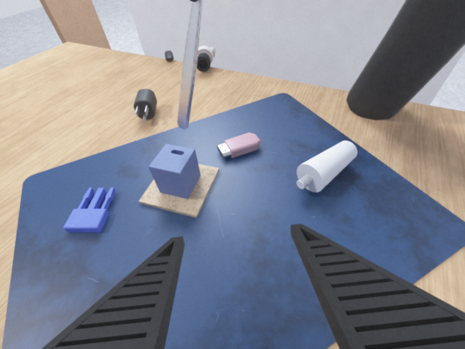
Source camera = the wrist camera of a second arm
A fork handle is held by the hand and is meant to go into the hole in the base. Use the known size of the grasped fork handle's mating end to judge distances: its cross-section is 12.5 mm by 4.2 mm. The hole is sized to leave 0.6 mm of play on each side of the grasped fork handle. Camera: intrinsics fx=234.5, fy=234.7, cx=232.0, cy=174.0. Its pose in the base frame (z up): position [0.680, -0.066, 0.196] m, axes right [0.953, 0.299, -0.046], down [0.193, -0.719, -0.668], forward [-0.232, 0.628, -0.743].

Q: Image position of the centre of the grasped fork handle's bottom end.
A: (182, 127)
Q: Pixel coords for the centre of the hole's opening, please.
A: (177, 152)
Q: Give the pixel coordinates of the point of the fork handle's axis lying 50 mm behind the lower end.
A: (188, 76)
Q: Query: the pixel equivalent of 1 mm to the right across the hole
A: 1.0
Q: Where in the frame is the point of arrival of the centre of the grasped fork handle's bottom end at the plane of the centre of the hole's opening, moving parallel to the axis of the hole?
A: (186, 144)
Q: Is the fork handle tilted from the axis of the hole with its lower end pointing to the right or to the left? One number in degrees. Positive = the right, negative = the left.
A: -17
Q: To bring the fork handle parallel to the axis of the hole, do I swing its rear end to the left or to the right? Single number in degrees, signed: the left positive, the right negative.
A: 17
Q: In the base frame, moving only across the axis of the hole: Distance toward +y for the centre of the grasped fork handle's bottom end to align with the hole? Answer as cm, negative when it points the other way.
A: -1.3
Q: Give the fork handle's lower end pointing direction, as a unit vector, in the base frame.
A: [-0.26, -0.13, -0.96]
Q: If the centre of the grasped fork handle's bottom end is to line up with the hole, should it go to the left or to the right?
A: Left
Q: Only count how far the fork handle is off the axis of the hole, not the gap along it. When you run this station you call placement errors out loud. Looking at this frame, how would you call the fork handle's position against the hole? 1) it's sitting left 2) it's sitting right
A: 2
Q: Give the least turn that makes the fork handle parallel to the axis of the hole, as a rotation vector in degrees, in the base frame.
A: [8, -15, 0]
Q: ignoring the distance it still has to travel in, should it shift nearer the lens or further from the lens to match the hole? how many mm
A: nearer the lens, 8 mm
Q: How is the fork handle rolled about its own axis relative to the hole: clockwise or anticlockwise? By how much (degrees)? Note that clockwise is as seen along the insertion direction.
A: Unclear from this view: probably between 31° clockwise and 3° clockwise. A closer look or another angle would help.
